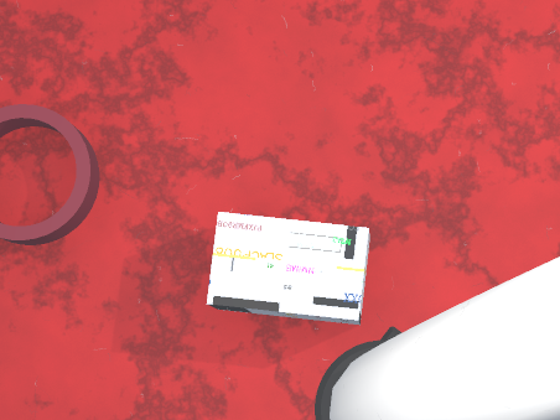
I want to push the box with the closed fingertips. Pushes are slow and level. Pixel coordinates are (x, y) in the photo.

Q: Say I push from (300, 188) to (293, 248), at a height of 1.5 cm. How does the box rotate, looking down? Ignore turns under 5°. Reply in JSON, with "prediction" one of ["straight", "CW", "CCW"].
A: {"prediction": "straight"}
